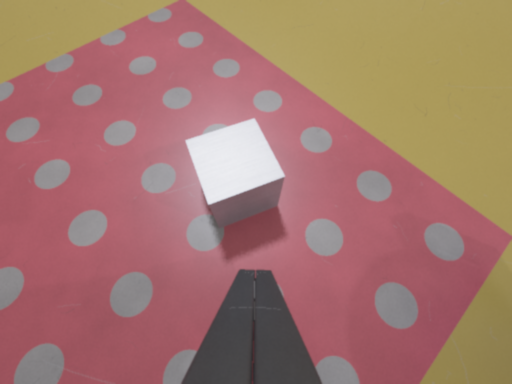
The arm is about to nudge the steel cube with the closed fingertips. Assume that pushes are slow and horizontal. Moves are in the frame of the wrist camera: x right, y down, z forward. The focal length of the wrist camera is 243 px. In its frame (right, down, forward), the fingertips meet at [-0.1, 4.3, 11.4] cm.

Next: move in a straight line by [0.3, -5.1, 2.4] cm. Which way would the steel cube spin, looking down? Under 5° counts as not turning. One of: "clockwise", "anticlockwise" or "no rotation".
anticlockwise
